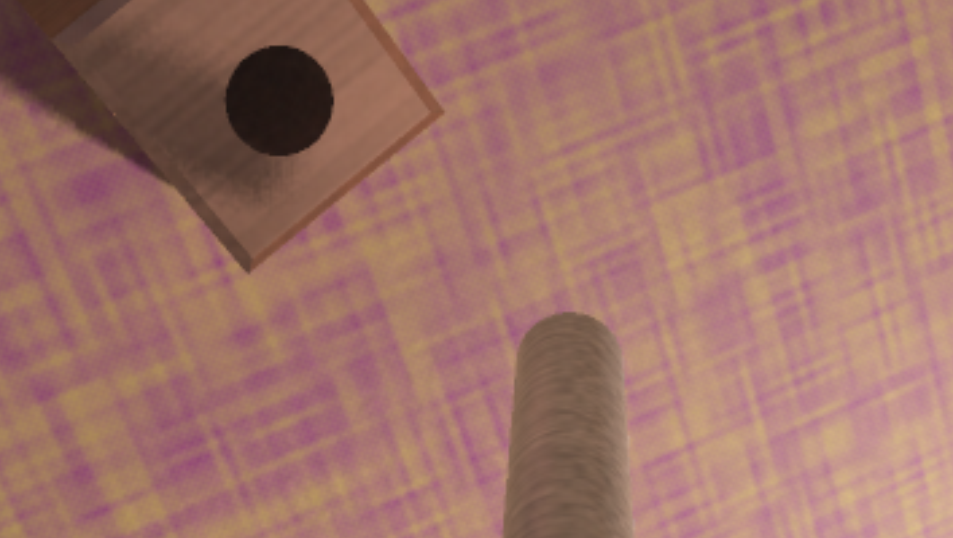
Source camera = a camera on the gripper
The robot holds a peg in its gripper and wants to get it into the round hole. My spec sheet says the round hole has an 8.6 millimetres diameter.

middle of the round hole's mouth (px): (279, 101)
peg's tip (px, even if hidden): (569, 360)
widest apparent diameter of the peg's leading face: 88 px
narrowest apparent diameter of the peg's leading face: 83 px
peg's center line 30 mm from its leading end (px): (568, 520)
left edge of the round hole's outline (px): (225, 105)
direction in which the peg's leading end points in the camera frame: [-0.03, -0.45, 0.89]
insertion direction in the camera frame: [-0.38, -0.39, 0.84]
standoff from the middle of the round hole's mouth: 20.4 mm
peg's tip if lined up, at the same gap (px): (345, 153)
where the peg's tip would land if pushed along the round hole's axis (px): (485, 291)
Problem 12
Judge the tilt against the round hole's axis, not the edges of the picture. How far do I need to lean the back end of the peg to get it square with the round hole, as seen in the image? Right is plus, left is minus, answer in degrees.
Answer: 20.7°
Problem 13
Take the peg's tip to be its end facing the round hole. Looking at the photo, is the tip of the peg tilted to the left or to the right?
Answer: To the right.
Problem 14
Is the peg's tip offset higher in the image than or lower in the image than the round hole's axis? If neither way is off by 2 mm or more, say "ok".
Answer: lower
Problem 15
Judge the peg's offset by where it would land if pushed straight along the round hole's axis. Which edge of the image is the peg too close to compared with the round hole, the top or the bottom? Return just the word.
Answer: bottom
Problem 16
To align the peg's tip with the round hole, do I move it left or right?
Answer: left
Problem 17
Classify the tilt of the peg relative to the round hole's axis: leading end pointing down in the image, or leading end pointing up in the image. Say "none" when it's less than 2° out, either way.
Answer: none
